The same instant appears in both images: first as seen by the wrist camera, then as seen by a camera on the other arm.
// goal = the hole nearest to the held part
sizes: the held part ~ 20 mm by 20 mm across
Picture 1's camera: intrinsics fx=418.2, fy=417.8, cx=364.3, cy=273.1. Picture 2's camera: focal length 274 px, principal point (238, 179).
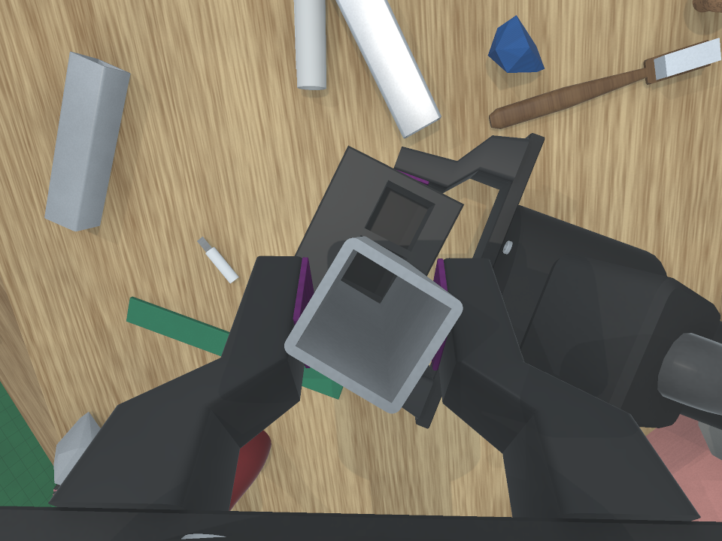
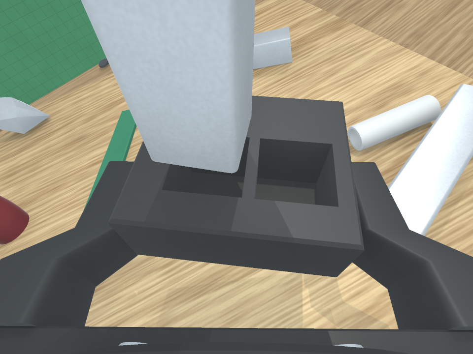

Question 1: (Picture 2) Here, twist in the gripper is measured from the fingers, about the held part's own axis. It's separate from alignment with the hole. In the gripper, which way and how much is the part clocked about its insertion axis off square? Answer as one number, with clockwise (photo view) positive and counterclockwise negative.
31°

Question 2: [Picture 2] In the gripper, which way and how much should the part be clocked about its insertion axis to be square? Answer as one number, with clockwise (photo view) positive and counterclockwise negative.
-31°

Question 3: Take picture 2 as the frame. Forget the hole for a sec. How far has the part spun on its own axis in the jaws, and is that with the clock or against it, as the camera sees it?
31 degrees with the clock

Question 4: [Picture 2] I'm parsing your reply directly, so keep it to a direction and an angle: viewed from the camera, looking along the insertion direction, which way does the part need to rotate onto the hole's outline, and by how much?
counterclockwise 4°

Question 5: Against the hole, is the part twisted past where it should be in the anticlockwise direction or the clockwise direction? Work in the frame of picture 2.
clockwise
